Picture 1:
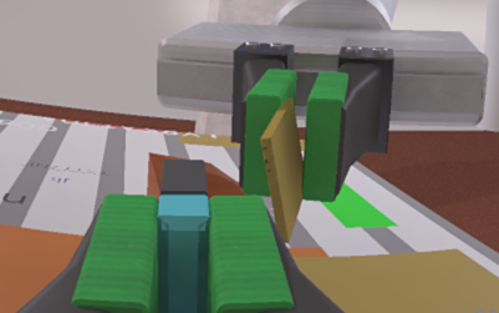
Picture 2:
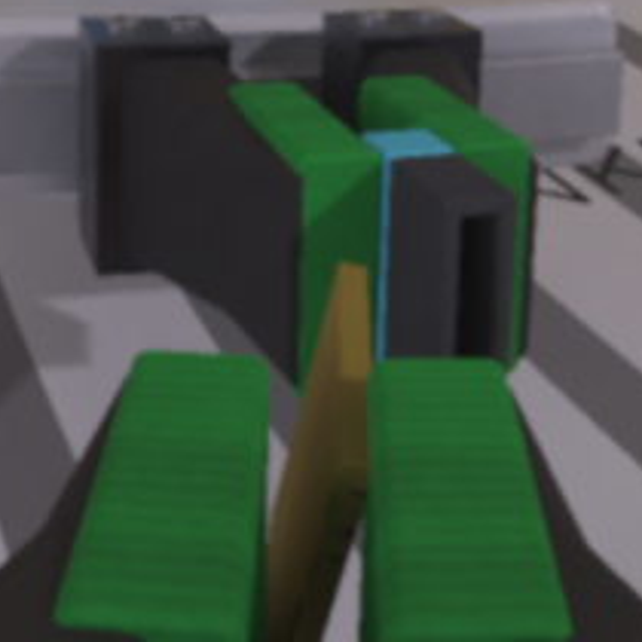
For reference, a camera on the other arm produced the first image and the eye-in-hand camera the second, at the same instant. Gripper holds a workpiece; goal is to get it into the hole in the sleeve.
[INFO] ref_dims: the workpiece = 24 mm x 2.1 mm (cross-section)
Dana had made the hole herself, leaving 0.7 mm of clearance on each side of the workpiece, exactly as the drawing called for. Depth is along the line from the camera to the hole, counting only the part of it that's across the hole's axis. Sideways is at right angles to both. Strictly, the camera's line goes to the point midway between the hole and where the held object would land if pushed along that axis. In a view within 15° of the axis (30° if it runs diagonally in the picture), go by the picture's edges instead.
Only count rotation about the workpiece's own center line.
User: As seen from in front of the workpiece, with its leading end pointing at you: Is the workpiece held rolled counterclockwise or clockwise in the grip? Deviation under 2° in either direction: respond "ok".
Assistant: counterclockwise
